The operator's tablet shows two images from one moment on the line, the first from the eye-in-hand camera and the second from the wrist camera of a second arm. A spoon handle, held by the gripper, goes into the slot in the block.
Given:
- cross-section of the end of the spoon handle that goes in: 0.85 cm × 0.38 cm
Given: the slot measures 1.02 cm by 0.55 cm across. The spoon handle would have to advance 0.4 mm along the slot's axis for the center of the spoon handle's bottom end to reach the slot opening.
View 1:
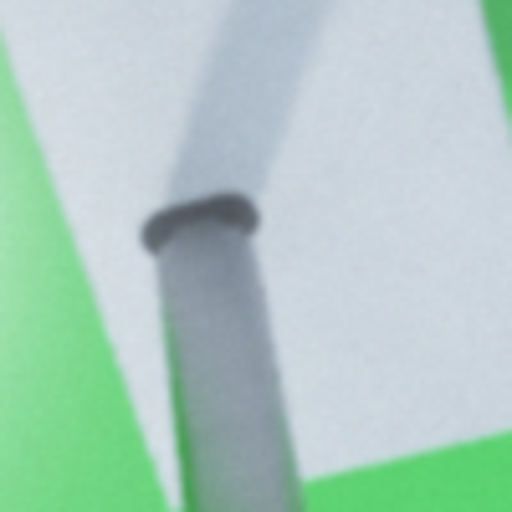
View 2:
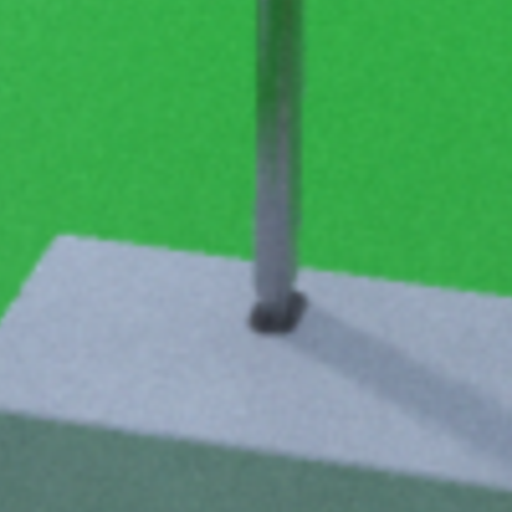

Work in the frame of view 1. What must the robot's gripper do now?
It's lined up and straight, so slide it straight in.
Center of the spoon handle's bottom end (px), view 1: (201, 232)
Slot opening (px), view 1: (199, 227)
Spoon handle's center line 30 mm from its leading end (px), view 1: (240, 487)
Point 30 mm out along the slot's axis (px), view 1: (237, 481)
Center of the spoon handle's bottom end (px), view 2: (276, 308)
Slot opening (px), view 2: (278, 311)
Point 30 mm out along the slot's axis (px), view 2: (281, 56)
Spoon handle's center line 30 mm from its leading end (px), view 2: (280, 52)
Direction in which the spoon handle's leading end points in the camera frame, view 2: [-0.02, 0.79, 0.62]
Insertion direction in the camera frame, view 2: [-0.02, 0.79, 0.62]
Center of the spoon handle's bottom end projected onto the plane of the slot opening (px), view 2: (276, 312)
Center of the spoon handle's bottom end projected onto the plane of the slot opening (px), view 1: (201, 228)
